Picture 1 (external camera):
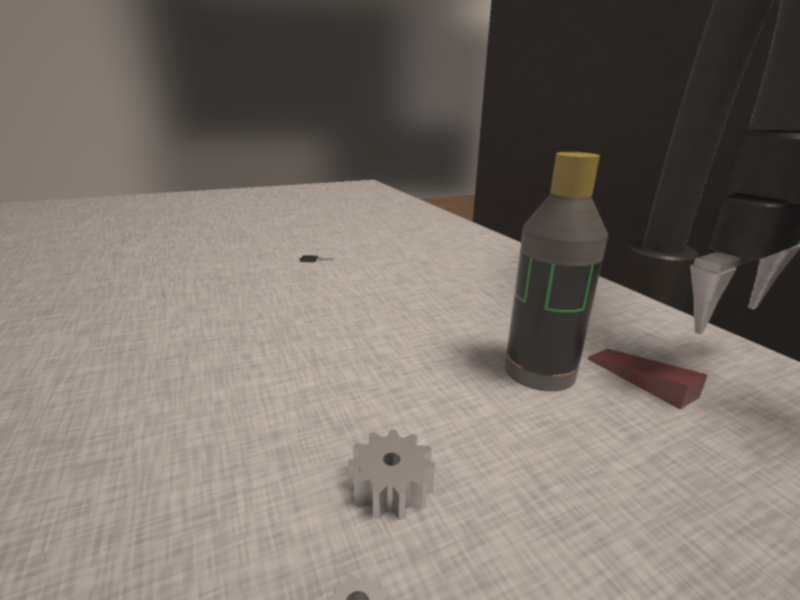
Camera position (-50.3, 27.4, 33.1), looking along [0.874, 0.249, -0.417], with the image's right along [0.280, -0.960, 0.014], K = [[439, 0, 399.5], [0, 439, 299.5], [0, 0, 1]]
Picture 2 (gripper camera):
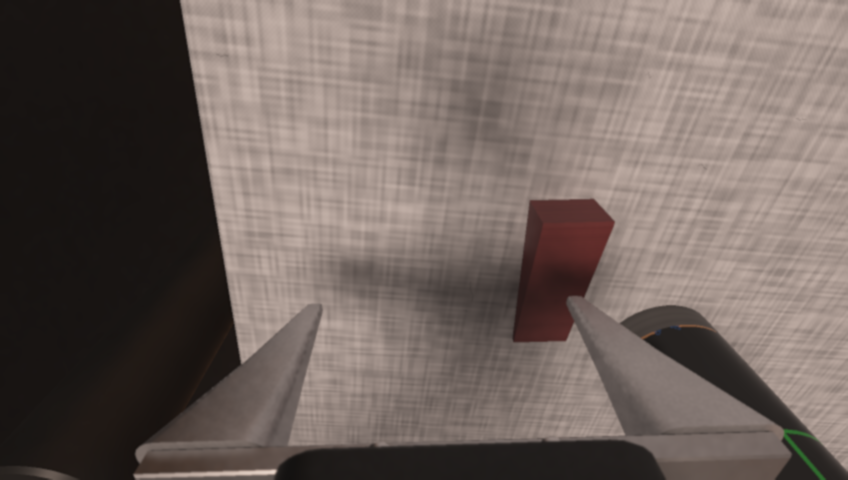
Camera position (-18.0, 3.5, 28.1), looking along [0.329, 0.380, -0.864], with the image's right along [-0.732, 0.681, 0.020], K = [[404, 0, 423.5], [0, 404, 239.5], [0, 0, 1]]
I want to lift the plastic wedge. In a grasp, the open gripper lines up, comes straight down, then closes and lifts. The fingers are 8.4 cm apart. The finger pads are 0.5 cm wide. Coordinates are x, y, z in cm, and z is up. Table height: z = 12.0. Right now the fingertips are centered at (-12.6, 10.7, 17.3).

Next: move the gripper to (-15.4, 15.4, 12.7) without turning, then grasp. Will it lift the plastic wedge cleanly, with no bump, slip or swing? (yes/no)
yes

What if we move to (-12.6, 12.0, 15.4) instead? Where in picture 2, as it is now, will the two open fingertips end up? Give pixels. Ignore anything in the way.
(358, 296) and (570, 290)

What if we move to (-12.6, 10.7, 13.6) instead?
(339, 251) and (538, 245)
